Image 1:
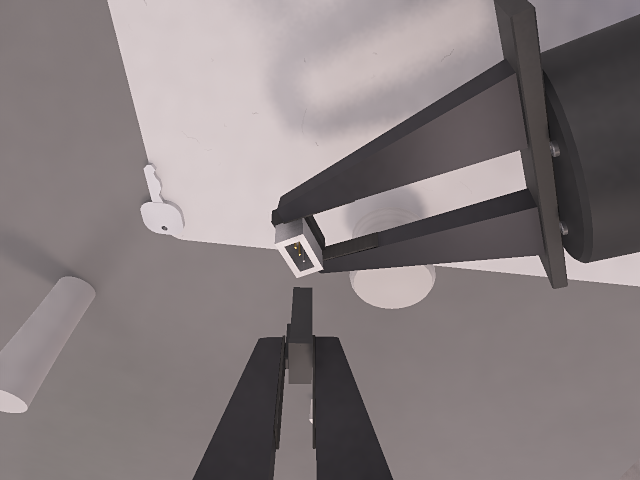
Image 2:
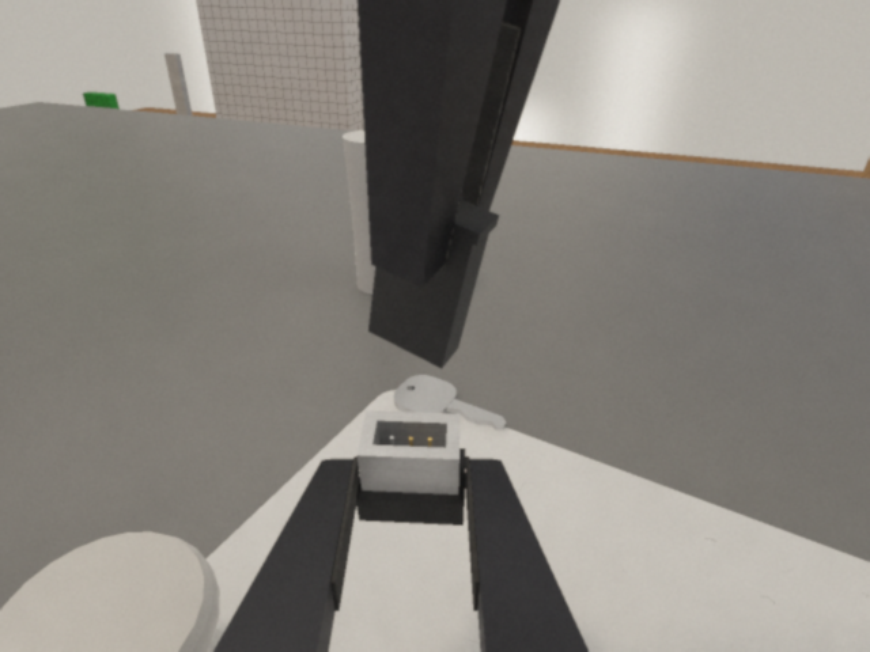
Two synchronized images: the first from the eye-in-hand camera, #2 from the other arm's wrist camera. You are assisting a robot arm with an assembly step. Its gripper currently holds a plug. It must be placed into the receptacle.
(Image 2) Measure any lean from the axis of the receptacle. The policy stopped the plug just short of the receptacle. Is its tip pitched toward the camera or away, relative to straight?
Its tip is pitched away from the camera.

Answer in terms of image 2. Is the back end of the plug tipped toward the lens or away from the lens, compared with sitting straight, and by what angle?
Toward the lens, 3°

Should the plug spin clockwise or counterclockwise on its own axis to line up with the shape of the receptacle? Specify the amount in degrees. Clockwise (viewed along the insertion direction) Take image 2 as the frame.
25° counterclockwise

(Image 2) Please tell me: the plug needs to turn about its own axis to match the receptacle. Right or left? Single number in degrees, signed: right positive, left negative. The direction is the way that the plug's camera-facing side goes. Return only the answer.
25

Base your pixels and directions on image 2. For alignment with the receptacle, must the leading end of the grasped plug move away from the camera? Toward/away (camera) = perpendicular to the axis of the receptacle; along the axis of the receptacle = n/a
Yes

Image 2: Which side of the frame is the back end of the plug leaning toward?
Right

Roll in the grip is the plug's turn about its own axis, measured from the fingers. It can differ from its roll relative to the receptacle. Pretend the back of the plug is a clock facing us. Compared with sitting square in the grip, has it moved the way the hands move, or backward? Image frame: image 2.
It has moved the way the hands move, 2°.

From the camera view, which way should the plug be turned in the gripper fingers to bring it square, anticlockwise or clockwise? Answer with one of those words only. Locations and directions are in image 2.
anticlockwise
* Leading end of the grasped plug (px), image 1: (302, 304)
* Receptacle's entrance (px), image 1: (299, 257)
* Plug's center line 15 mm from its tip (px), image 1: (301, 332)
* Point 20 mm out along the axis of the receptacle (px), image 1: (300, 292)
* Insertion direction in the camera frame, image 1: [-0.05, -0.64, 0.77]
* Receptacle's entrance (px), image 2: (410, 433)
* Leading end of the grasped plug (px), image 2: (413, 341)
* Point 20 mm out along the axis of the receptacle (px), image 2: (406, 366)
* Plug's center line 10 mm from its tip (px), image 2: (421, 299)
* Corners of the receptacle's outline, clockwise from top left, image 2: (376, 420), (447, 423), (446, 447), (372, 445)
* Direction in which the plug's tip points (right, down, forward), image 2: [-0.16, 0.74, 0.65]
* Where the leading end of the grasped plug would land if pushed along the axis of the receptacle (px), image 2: (417, 439)
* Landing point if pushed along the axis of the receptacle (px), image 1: (301, 253)
